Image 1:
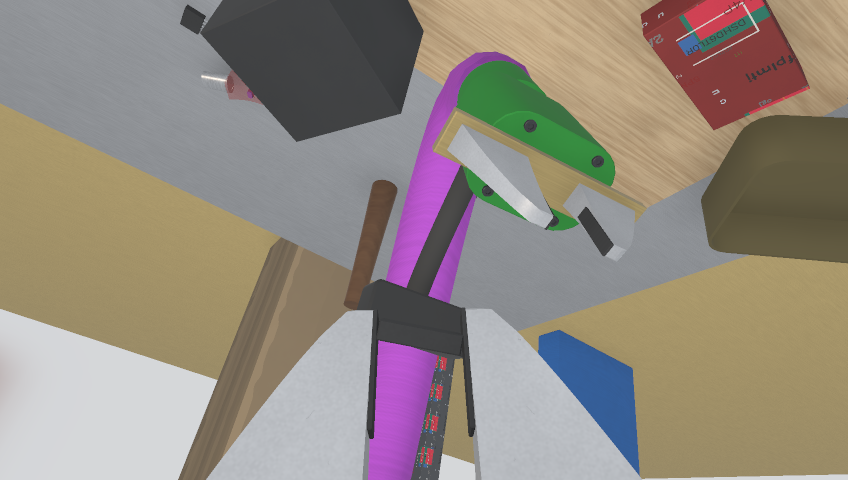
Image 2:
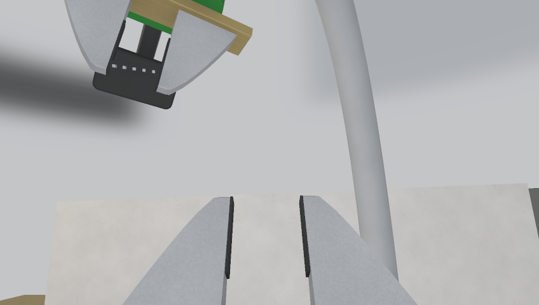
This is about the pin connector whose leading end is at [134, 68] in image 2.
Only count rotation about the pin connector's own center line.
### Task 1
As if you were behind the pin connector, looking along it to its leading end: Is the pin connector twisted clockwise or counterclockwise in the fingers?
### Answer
clockwise

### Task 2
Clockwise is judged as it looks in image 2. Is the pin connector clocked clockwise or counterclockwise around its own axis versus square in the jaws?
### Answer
counterclockwise
